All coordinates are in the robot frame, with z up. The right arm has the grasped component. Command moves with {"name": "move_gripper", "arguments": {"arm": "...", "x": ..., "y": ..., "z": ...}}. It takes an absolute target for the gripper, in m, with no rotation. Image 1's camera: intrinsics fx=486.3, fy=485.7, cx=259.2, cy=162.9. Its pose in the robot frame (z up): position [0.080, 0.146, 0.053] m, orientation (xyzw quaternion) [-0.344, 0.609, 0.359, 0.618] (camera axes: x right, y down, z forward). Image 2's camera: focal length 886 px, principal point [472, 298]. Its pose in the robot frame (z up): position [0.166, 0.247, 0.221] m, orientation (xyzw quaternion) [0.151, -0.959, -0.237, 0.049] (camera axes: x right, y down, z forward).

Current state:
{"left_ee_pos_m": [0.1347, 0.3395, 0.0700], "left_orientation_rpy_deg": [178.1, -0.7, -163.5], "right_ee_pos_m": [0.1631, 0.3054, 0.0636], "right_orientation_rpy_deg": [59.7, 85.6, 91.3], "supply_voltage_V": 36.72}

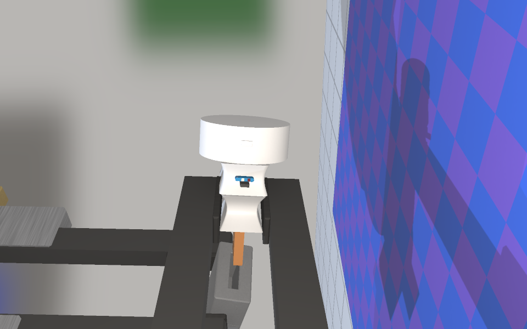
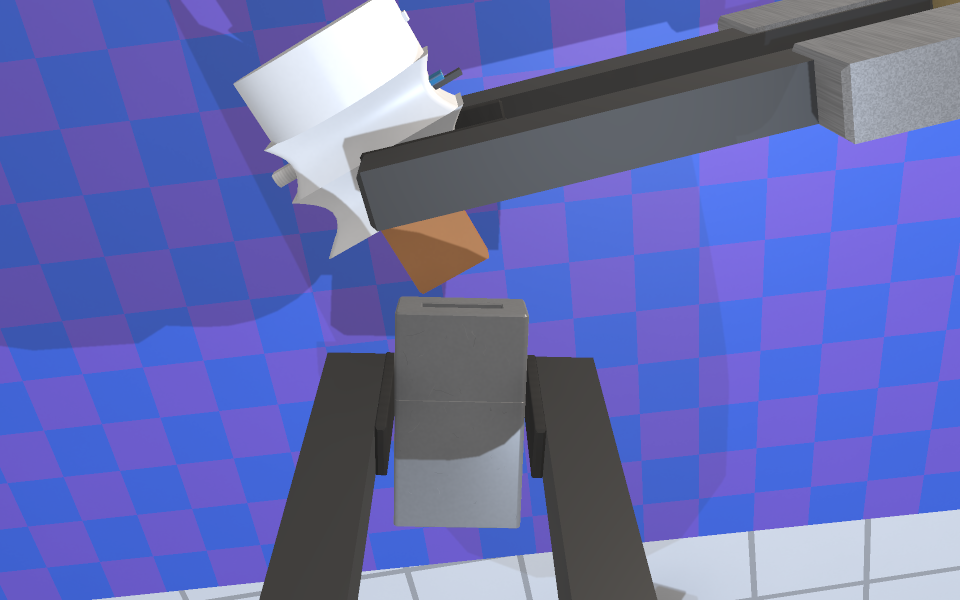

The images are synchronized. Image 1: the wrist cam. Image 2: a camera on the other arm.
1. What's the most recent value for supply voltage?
36.72 V
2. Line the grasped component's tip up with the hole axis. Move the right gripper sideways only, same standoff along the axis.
{"name": "move_gripper", "arguments": {"arm": "right", "x": 0.1617, "y": 0.3051, "z": 0.0632}}
